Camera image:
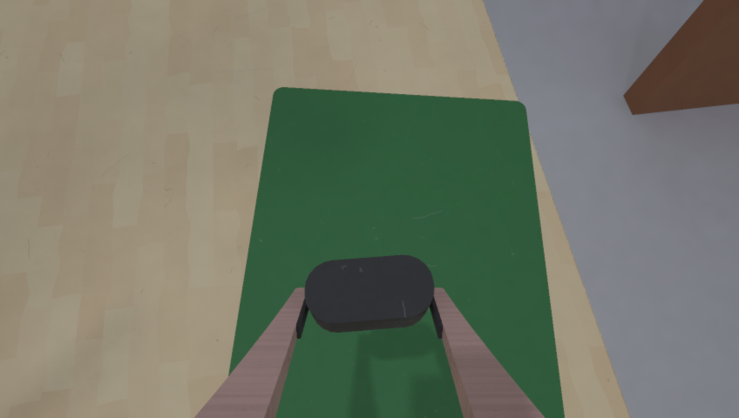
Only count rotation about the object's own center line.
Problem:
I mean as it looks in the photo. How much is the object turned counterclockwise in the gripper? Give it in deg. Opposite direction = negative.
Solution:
5
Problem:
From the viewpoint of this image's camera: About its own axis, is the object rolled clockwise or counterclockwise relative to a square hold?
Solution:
counterclockwise
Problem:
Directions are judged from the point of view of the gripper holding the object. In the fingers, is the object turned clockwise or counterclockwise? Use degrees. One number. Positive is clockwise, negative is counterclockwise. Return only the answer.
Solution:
-5
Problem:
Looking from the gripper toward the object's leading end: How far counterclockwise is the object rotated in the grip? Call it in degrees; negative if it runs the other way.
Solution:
5
